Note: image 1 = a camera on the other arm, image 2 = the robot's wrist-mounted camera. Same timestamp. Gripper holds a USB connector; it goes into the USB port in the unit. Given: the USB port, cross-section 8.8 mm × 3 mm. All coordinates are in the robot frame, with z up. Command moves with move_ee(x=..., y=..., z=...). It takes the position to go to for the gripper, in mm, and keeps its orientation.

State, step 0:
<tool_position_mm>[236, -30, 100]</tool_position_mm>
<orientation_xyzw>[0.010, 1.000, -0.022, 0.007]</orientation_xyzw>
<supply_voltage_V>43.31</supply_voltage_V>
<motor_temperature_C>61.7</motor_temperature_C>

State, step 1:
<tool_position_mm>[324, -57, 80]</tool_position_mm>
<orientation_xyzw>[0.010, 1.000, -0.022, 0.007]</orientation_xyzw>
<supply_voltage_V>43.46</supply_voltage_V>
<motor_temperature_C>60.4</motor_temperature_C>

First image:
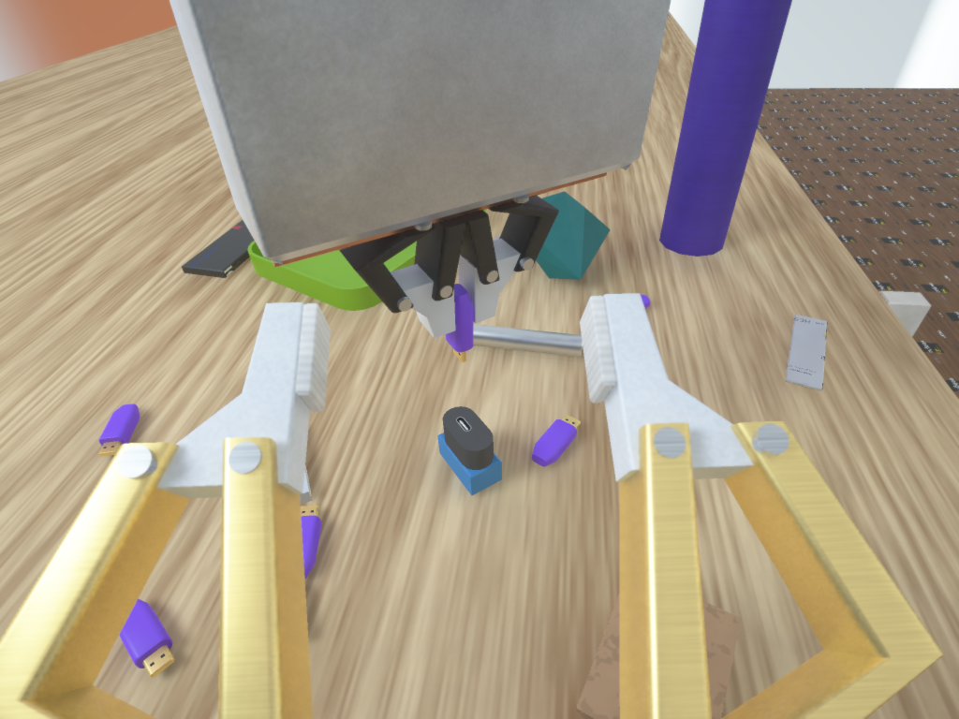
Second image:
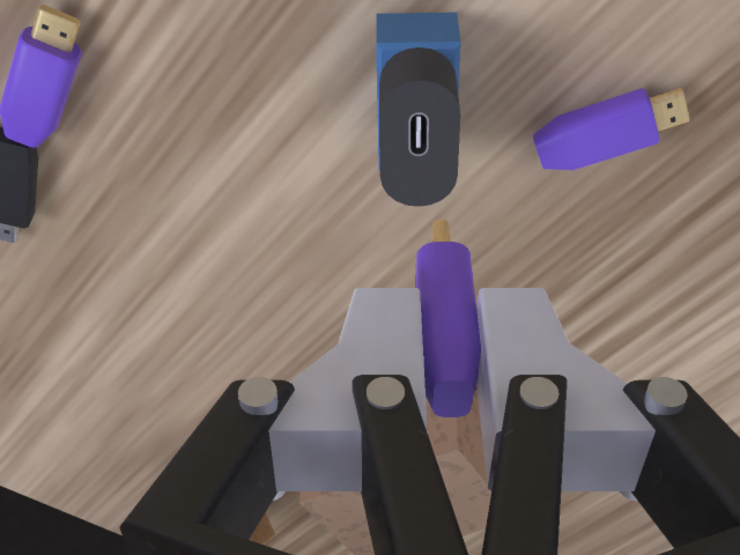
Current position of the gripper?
[324, -57, 80]

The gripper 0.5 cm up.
move_ee(x=324, y=-57, z=85)

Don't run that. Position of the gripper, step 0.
[236, -30, 100]

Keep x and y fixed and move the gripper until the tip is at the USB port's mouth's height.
move_ee(x=324, y=-57, z=45)
